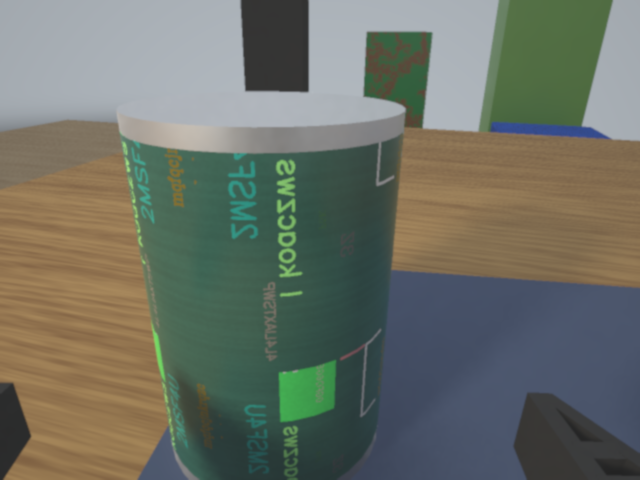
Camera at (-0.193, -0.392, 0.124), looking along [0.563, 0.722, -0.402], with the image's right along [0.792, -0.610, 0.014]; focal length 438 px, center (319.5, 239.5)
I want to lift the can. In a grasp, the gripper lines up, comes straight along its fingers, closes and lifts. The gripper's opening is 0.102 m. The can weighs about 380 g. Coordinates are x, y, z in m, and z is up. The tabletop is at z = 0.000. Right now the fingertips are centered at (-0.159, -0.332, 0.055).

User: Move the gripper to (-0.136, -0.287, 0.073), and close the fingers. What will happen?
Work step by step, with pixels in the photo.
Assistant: Open fingertips: (80, 235) and (428, 241)
Their height above the table: 0.073 m
Way in: clear.
The fingers overlap it by 0.032 m from their tips.
Width at the pads: 0.072 m
Once gripped, the pads press on it about 10° from head-on.
Weight: about 380 g
Center of mass: (272, 283)
The pads can hold that.
Answer: It's held firmly, and lifts cleanly.
